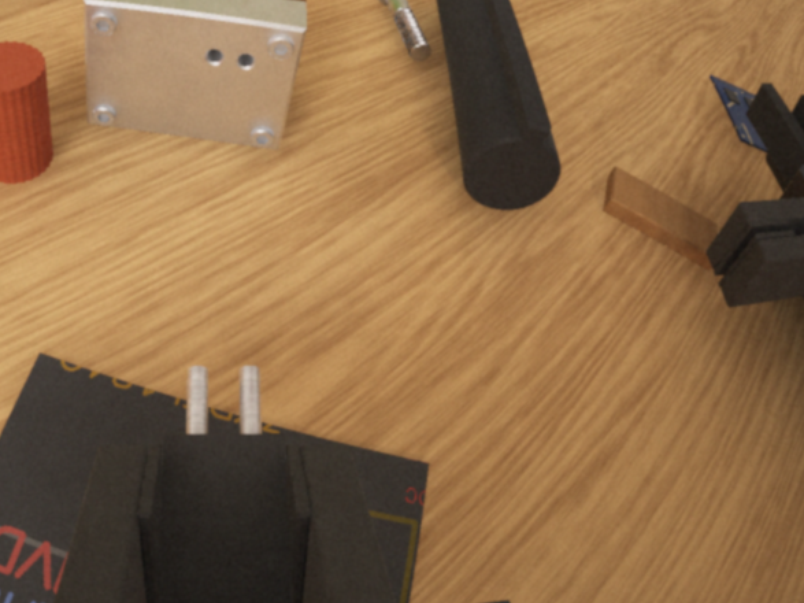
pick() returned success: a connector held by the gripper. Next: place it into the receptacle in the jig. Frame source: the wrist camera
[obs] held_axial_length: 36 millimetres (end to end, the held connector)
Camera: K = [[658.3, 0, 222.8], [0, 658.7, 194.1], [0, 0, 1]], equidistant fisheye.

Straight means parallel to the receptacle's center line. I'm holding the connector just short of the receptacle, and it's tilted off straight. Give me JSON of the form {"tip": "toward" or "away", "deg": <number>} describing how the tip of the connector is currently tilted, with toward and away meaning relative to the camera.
{"tip": "toward", "deg": 5}

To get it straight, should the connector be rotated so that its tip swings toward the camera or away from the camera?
Away from the camera

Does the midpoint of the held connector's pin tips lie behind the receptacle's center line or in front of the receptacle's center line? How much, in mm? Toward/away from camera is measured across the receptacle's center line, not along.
5.3 mm in front

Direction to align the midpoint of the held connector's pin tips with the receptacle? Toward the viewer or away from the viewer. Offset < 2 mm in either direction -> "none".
Away

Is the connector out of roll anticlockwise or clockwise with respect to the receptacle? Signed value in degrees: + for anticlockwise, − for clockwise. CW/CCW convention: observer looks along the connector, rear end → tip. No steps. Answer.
6

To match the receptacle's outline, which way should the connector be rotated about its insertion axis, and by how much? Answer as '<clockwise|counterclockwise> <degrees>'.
clockwise 6

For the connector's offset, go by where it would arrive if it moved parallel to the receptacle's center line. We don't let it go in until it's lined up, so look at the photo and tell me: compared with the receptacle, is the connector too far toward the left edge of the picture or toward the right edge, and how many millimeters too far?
Toward the right edge, 5.7 mm

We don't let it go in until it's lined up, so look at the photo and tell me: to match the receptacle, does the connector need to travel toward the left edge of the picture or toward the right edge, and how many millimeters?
Toward the left edge, 5.7 mm

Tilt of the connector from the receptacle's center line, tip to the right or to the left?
Left
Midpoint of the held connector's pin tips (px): (223, 369)
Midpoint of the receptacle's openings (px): (230, 59)
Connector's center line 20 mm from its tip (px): (224, 495)
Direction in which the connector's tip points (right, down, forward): [0.00, -0.79, 0.62]
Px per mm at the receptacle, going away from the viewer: 3.2
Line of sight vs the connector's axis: 67°
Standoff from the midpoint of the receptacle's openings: 88.5 mm
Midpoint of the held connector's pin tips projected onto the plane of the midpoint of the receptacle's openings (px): (254, 44)
